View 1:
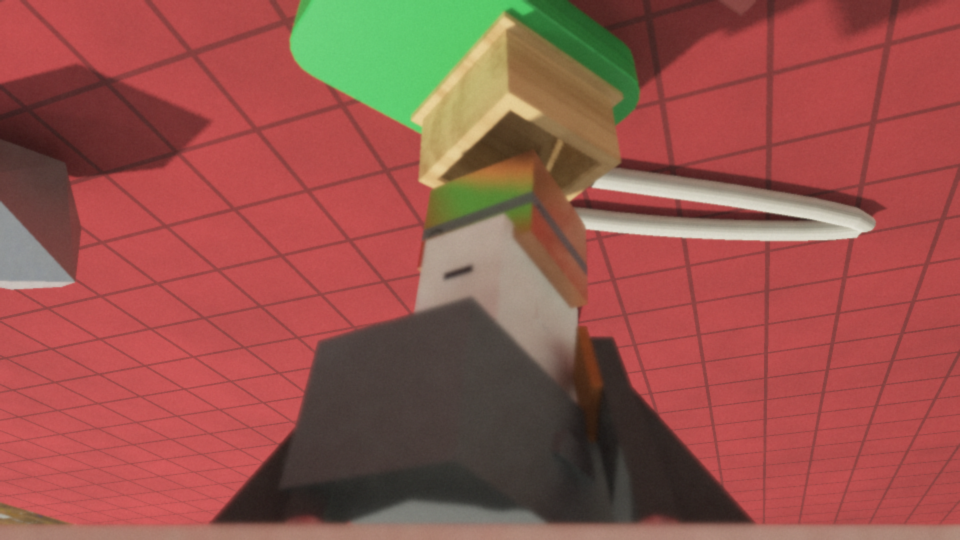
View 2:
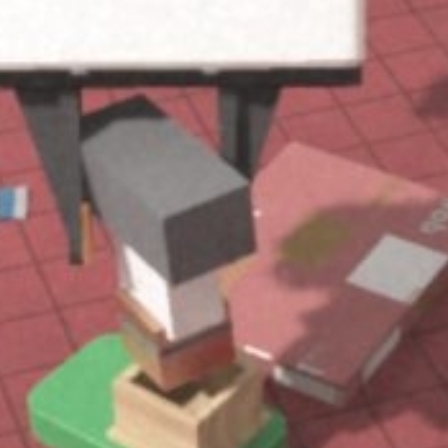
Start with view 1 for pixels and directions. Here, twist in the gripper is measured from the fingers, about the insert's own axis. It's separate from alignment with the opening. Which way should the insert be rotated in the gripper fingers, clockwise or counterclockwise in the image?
Clockwise

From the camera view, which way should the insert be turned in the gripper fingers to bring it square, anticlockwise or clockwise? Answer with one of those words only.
clockwise

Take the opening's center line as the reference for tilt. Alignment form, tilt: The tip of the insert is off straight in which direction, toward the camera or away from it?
The tip is off straight by 4° away from the camera.

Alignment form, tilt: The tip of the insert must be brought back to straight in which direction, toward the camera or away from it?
The tip must be brought back 4° toward the camera.

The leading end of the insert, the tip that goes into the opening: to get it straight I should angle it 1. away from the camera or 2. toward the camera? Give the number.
2

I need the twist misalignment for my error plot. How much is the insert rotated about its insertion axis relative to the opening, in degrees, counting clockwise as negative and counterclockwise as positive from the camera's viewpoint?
-21°

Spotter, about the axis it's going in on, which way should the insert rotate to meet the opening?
Counterclockwise

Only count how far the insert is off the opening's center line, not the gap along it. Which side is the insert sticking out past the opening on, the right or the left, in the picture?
left

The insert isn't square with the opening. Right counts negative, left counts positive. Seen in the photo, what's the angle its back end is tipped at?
4°

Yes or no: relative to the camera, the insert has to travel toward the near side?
Yes
